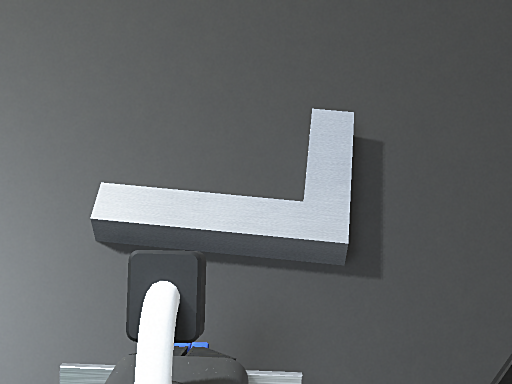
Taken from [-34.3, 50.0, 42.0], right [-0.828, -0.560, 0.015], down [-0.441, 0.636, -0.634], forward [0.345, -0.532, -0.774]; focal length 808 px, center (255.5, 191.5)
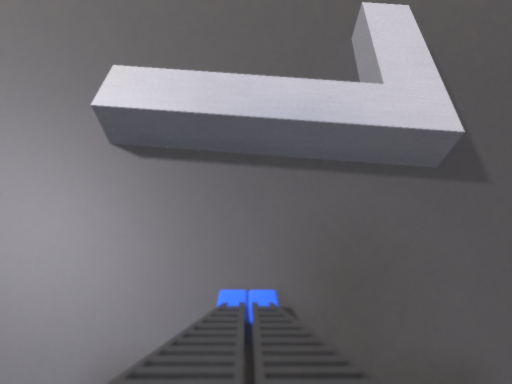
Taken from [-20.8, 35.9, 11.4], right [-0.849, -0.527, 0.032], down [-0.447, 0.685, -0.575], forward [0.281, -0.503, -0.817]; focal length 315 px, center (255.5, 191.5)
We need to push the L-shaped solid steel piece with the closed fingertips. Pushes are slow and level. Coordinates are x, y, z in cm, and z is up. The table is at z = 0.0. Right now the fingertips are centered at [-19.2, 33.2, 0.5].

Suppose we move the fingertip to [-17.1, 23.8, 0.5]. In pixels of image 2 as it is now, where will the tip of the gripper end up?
[311, 119]

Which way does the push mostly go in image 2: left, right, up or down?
up

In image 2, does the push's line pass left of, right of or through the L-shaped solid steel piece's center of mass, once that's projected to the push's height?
Through it

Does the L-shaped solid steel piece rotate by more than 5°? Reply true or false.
false

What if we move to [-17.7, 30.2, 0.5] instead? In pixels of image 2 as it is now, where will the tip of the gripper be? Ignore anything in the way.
[256, 216]

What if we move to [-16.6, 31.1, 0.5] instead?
[221, 220]

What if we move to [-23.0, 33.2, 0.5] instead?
[350, 366]
